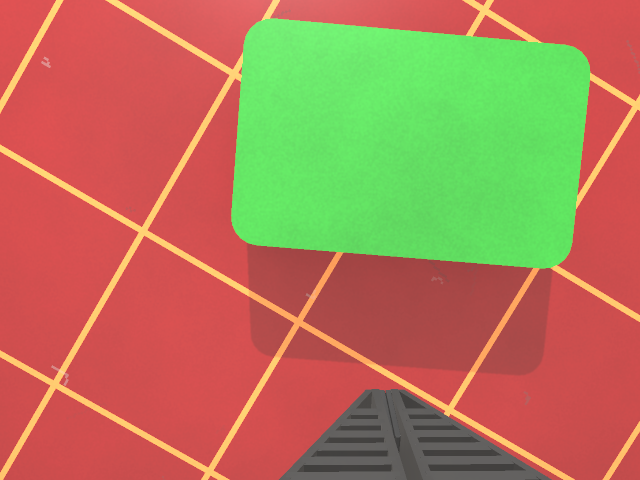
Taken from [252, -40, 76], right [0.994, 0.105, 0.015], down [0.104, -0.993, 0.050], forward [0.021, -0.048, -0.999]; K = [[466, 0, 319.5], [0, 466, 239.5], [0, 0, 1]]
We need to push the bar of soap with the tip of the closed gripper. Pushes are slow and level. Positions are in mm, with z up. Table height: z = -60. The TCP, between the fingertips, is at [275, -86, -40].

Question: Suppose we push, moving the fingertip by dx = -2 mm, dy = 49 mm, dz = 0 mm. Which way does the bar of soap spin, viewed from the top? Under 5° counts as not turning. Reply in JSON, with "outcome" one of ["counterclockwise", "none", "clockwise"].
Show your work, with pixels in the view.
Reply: The push goes from [383, 405] to [398, 212].
In the view, it goes mostly up.
The center of mass is at [400, 152]. Projected to the push's height, it's at [406, 148].
The push's line passes through the center of mass.
Pushing up, through the center of mass, slides it with almost no turn.
Answer: {"outcome": "none"}

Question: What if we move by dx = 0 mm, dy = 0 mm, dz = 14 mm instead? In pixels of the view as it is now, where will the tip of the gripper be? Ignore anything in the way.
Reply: [392, 430]

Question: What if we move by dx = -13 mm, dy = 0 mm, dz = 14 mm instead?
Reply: [333, 425]
